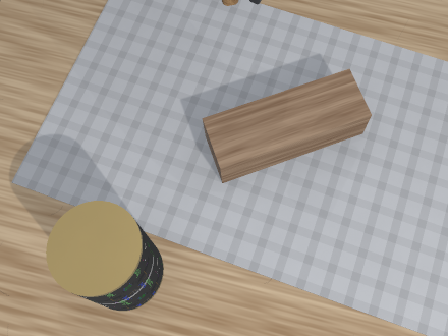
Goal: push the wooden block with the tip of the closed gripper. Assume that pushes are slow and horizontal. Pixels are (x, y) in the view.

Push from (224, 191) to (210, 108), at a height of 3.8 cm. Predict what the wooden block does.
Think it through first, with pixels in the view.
In the view, it goes mostly up.
The center of mass is at (285, 126). Projected to the push's height, it's at (286, 121).
The push's line passes left of the center of mass.
Pushing up, left of the center of mass, turns it clockwise.
Answer: It slides, and turns clockwise by about 40° (seen from above).
